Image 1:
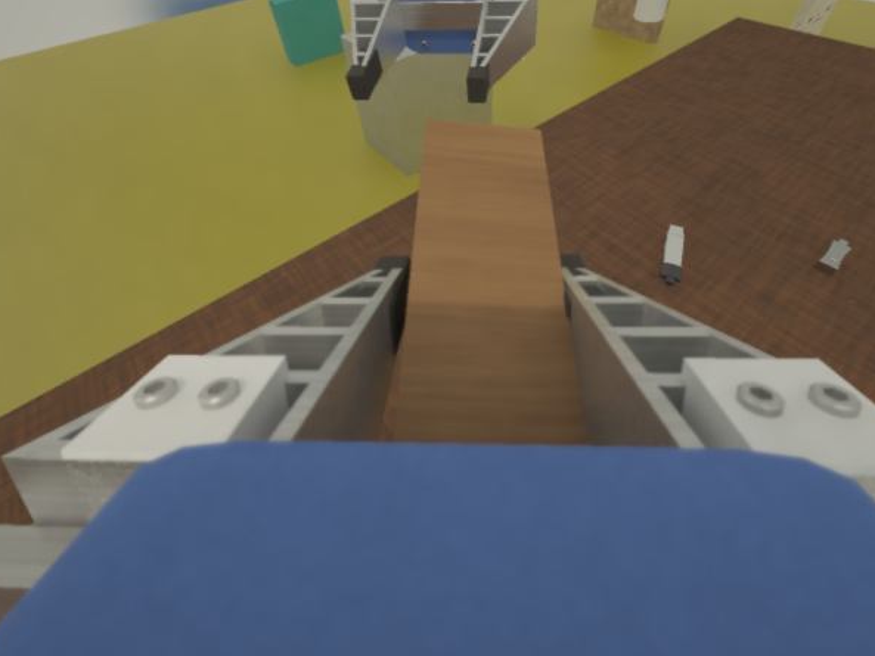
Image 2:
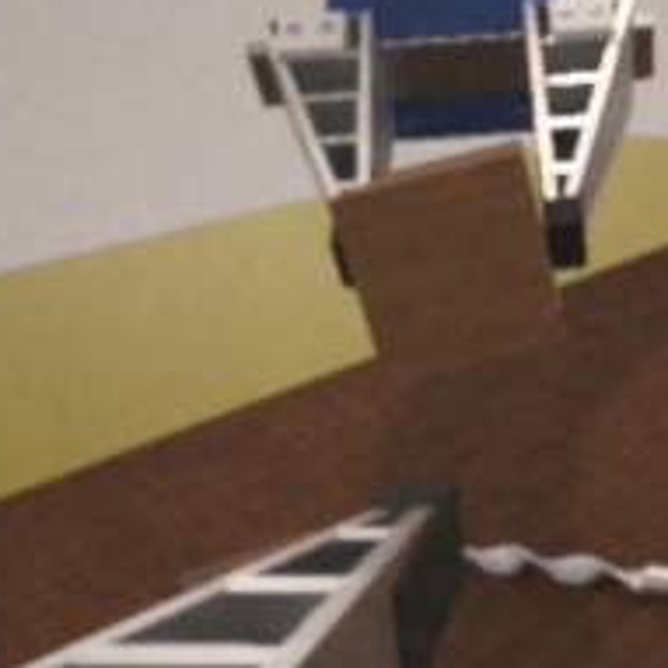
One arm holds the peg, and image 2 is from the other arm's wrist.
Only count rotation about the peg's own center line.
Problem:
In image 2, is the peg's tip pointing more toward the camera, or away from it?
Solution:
Toward
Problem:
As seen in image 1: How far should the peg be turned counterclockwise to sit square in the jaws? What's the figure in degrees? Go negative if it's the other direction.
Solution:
9.0
